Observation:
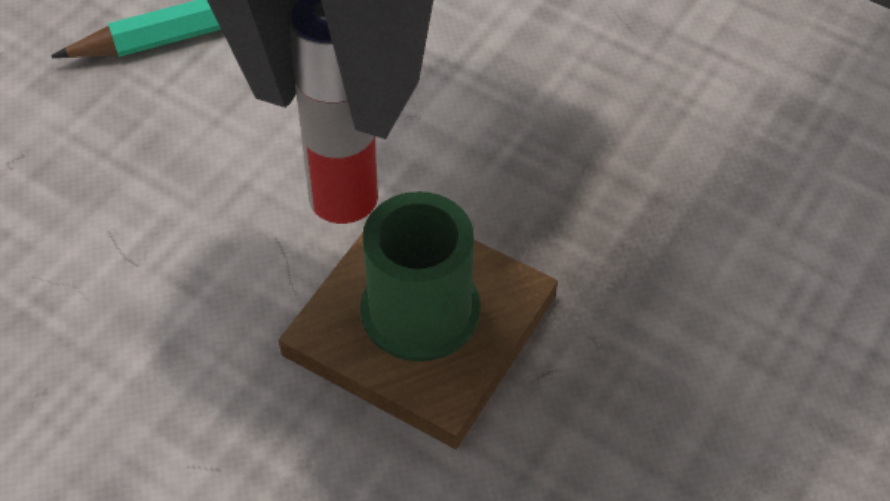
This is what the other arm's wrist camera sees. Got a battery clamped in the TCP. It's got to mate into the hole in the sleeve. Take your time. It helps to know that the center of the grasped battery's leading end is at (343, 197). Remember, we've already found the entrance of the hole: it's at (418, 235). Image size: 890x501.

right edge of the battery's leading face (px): (378, 195)
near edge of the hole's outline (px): (421, 268)
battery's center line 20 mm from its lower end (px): (338, 132)
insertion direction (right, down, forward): [-0.01, 0.56, 0.83]
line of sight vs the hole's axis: 36 degrees
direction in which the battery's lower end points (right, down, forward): [-0.03, 0.59, 0.80]
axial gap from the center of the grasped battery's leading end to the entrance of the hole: 0.0045 m
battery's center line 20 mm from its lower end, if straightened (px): (336, 134)
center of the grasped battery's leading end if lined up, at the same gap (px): (417, 222)
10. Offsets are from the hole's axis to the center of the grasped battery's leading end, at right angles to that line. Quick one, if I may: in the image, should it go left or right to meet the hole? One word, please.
right
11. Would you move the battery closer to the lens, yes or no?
Yes
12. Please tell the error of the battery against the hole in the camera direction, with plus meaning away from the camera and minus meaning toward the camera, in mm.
+7.7 mm
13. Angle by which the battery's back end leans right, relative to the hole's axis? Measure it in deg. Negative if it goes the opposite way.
+1
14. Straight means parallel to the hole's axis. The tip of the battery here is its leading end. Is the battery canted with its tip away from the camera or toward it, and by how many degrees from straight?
Tip toward the camera, 2°
